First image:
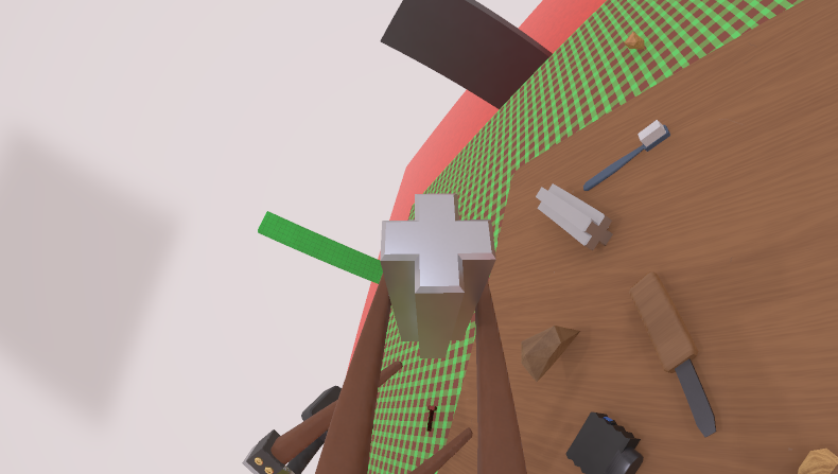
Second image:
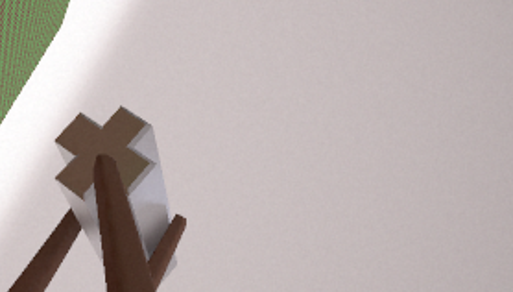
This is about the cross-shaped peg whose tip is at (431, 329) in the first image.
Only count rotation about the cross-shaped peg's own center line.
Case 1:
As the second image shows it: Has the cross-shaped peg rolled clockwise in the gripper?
yes
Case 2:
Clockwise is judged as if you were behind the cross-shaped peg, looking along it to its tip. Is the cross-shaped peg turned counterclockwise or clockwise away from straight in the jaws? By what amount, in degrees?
5° counterclockwise
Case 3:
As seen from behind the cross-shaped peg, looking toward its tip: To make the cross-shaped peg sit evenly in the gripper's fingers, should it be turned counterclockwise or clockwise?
clockwise
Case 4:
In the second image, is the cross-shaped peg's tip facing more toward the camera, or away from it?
toward
